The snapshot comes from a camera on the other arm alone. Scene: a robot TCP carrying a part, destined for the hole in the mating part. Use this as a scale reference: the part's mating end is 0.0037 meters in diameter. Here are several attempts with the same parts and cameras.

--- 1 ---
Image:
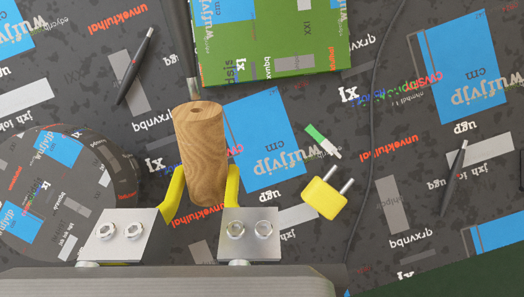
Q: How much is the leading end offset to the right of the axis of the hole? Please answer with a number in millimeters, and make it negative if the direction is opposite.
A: 0
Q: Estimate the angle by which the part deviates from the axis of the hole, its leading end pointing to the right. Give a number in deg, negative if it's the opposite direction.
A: 4
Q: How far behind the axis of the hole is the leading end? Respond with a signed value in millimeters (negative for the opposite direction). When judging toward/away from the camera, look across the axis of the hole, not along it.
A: 3
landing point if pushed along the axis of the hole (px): (197, 106)
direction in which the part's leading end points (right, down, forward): [0.10, 0.88, 0.47]

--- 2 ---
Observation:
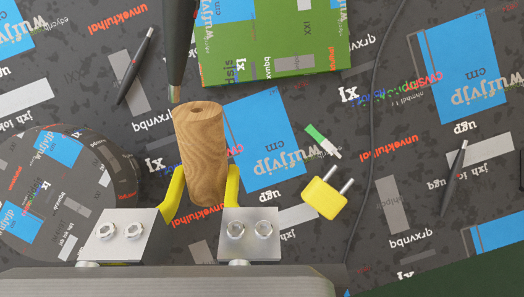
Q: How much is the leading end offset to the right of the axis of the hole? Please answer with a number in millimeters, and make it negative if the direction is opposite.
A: -7
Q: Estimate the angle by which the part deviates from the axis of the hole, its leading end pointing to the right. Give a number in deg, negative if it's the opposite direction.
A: -12
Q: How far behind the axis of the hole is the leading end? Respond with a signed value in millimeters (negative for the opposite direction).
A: 3
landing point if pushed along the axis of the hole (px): (175, 109)
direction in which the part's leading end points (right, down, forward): [-0.31, 0.59, 0.75]

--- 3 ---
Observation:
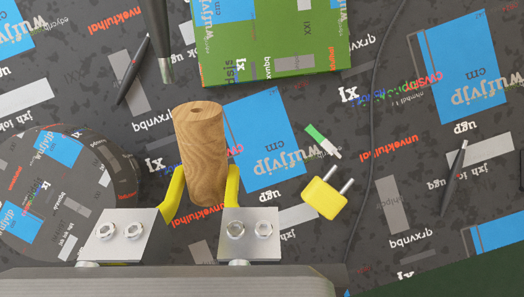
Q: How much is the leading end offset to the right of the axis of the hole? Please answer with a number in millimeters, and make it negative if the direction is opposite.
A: -7
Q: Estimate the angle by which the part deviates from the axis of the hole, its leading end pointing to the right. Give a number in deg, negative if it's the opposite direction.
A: 0
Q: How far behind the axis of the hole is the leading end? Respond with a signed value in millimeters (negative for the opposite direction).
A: -2
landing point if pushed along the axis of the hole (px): (176, 114)
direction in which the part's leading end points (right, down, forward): [0.01, 0.85, 0.53]

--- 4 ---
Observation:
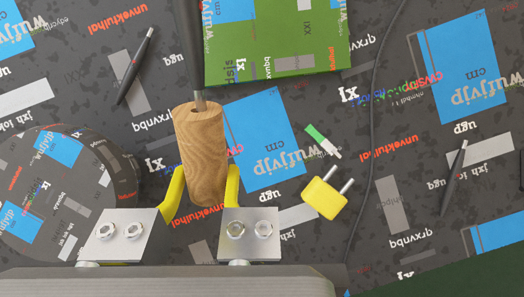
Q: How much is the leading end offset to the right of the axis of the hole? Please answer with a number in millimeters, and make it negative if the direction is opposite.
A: 2
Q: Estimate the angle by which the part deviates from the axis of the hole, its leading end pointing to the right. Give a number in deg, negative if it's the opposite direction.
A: 0
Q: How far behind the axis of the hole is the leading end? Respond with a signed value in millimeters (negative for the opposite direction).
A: -1
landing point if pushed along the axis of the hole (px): (201, 110)
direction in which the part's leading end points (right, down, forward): [0.01, 0.85, 0.53]

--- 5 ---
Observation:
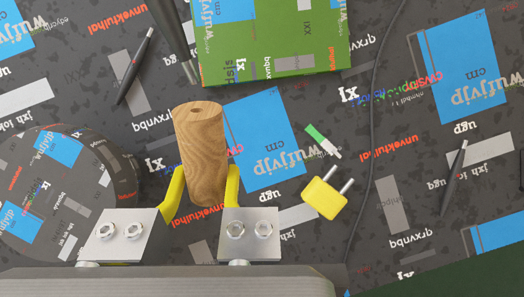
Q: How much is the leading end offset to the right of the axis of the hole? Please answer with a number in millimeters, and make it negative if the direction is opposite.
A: 1
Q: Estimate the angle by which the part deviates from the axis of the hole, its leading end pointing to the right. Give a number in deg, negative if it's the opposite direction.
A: 15
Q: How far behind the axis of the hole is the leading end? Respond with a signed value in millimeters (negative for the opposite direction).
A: 0
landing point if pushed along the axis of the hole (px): (200, 110)
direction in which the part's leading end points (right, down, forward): [0.25, 0.75, 0.61]

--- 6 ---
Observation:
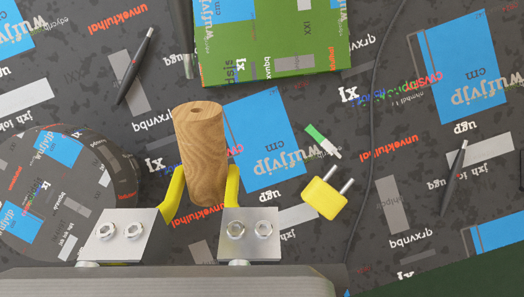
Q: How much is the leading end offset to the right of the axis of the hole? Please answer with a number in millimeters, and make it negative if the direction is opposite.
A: 0
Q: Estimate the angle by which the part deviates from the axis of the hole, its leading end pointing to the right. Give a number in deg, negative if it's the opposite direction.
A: 0
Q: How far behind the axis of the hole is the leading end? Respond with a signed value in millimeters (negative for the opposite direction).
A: 0
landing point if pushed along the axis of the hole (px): (197, 109)
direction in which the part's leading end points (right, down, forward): [0.01, 0.85, 0.53]
